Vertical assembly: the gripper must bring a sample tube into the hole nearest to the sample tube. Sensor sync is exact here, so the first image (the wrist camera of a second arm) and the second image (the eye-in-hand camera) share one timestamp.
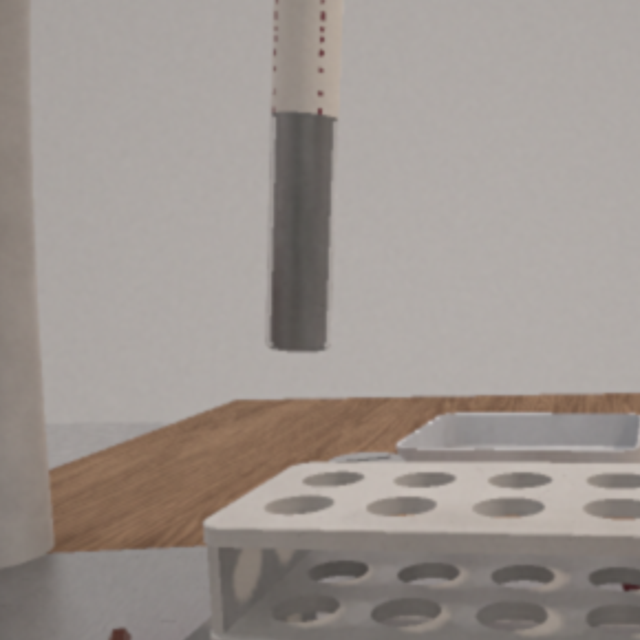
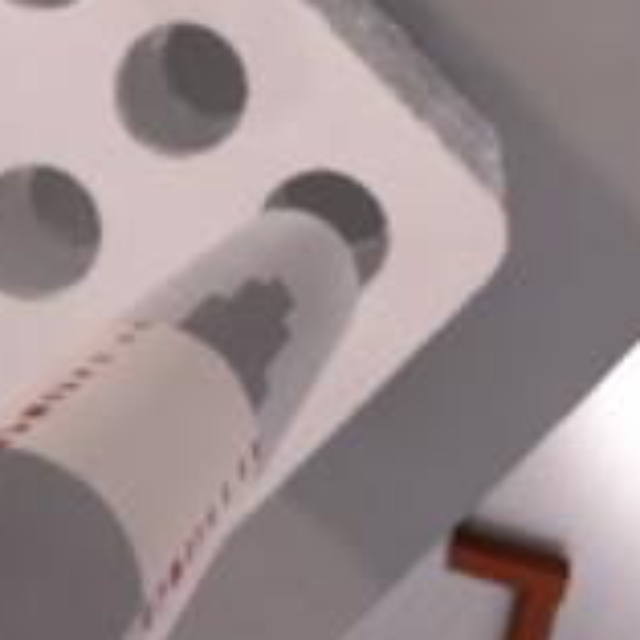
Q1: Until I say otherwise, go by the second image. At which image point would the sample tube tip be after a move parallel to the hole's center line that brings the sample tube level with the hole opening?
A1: [324, 197]

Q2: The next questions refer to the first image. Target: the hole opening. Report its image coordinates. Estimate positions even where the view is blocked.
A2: [299, 504]

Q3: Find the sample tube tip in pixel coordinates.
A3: [298, 347]

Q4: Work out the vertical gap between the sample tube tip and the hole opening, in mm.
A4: 42.6

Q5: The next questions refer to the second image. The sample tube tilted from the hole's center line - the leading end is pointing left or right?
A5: Right

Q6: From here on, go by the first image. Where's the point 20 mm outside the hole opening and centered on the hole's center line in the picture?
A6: [295, 431]

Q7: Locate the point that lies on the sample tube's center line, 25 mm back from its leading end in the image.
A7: [301, 250]

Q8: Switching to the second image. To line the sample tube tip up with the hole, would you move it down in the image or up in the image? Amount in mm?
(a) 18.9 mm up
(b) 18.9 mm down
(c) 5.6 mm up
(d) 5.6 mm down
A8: d

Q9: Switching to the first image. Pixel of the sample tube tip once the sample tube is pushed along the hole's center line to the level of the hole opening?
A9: [307, 509]

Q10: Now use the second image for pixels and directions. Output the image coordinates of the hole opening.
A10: [321, 238]

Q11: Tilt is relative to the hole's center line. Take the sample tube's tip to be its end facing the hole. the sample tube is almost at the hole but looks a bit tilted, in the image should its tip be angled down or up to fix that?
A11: its tip should be angled up.

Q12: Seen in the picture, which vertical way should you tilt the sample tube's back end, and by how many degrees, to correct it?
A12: Down, 5.0°

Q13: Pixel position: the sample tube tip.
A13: [285, 285]

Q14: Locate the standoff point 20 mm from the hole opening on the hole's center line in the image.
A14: [304, 279]

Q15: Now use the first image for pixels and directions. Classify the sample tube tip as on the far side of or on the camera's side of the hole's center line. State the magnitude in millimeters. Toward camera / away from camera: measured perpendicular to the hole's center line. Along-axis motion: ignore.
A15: 5.3 mm to the camera's side

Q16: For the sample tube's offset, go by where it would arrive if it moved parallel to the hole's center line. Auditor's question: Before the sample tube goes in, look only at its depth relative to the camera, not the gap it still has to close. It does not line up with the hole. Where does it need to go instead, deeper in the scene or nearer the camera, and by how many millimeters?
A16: Deeper in the scene, 5.3 mm
